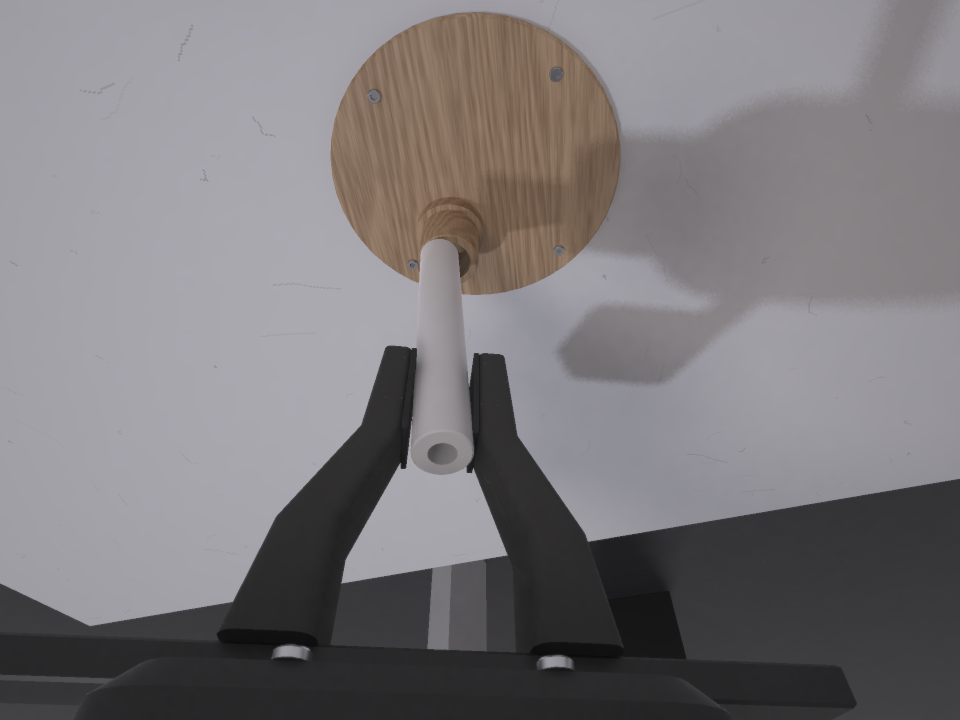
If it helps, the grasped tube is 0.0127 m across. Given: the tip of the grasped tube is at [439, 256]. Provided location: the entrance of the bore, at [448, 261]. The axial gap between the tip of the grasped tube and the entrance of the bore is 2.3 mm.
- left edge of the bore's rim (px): [425, 259]
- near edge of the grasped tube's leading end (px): [440, 238]
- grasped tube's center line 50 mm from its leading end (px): [440, 338]
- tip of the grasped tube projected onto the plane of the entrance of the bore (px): [439, 252]
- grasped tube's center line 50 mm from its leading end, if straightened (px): [429, 358]
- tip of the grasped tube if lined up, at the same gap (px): [447, 265]
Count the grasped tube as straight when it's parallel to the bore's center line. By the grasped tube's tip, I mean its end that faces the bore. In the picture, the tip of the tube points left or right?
left
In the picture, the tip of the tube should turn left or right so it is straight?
right
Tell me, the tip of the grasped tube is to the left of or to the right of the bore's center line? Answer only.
left
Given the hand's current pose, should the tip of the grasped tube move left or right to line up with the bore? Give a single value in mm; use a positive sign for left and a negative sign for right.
-3.0
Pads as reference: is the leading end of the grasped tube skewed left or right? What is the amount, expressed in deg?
left, 3 deg
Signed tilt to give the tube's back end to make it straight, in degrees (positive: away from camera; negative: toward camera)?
+8°
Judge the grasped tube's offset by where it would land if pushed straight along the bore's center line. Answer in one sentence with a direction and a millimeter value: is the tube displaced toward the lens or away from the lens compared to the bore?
It is displaced 3.2 mm toward the lens.
